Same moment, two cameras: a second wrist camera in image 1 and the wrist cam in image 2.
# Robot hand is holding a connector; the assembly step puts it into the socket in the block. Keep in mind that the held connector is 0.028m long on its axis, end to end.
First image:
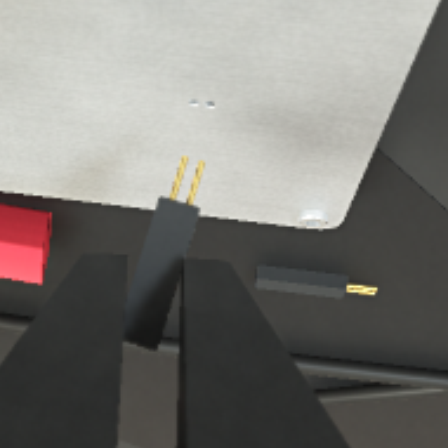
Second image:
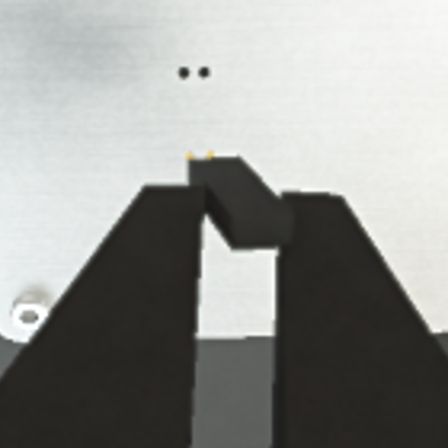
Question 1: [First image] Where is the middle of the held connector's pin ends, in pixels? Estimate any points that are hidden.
[193, 159]
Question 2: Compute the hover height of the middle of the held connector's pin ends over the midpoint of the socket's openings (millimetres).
12 mm
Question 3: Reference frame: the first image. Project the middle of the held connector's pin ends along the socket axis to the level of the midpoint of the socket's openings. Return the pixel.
[203, 87]
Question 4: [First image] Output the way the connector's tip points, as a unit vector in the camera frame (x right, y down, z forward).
[0.31, -0.94, 0.17]
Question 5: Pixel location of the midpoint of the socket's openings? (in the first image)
[201, 103]
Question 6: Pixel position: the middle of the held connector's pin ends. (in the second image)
[199, 155]
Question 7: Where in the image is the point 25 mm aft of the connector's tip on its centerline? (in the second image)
[255, 223]
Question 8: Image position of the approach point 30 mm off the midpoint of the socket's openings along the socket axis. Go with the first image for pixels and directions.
[178, 282]
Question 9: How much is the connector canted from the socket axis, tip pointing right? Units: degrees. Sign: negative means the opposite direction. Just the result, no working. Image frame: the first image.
9.4
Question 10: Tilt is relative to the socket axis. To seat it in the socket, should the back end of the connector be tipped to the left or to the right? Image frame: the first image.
right
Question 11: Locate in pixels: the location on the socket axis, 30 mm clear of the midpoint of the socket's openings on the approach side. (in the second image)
[208, 201]
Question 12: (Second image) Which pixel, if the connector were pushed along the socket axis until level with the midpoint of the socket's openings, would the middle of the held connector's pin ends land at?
[194, 106]
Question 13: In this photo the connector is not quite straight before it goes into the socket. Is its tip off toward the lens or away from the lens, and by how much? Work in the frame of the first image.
Toward the lens, 14.2°
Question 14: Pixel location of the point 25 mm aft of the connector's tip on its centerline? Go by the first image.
[142, 323]
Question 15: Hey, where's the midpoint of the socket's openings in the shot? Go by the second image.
[194, 73]
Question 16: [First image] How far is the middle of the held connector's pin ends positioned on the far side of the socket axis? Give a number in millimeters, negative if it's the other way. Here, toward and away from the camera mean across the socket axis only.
-5
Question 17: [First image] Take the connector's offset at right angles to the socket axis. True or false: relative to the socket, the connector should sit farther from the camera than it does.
True
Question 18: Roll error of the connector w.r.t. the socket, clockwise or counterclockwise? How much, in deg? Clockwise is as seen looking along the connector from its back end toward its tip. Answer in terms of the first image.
Can't tell exactly from this view: somewhere between 7.0° clockwise and 22.0° counterclockwise. I'd look again from closer, or from another side.
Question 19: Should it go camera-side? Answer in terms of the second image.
Yes.
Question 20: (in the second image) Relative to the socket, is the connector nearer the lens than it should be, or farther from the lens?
Farther
